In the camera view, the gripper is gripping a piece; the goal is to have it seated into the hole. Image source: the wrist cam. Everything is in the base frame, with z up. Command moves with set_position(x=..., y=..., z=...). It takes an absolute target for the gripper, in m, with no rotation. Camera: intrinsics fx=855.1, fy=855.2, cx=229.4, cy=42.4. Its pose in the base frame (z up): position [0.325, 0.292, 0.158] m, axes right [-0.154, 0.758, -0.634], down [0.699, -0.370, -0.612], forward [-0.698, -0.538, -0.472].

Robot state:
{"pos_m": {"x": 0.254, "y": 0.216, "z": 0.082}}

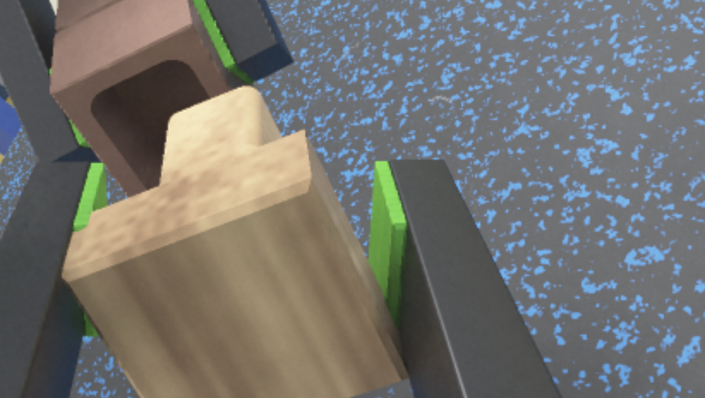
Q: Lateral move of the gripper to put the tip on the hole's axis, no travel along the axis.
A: set_position(x=0.257, y=0.207, z=0.088)
